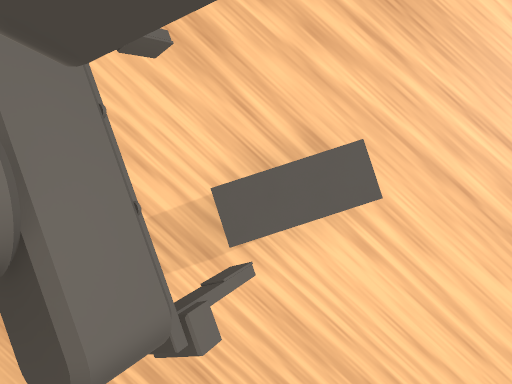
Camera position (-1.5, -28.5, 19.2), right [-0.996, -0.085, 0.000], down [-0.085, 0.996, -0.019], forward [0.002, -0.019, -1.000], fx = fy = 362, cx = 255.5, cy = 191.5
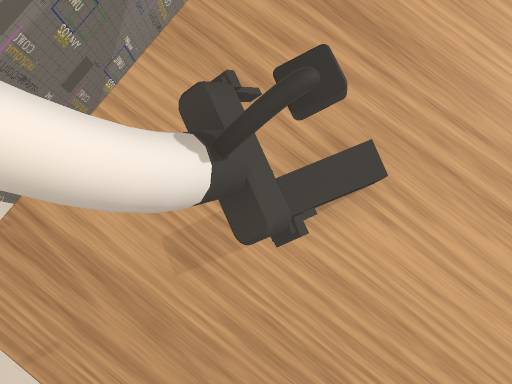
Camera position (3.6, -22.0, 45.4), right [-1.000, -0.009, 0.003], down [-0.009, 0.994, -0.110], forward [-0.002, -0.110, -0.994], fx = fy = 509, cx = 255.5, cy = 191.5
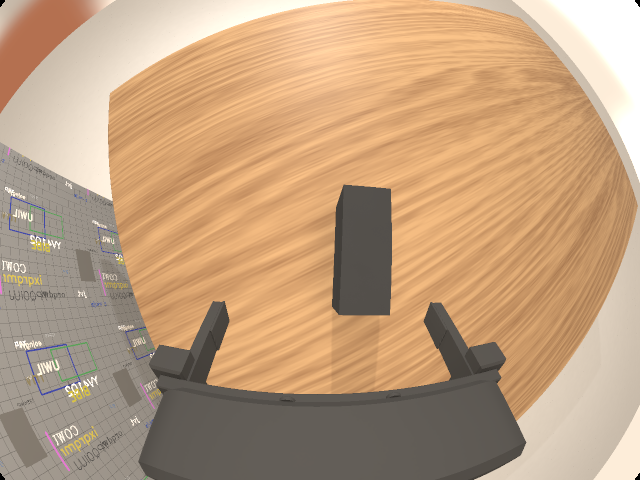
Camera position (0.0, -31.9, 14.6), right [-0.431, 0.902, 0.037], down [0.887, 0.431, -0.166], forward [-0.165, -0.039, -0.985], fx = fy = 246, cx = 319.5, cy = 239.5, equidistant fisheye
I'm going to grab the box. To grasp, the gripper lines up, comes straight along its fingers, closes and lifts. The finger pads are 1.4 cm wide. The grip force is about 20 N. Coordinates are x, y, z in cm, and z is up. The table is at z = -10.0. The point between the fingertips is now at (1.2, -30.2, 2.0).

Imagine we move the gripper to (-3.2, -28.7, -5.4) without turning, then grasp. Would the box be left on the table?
No
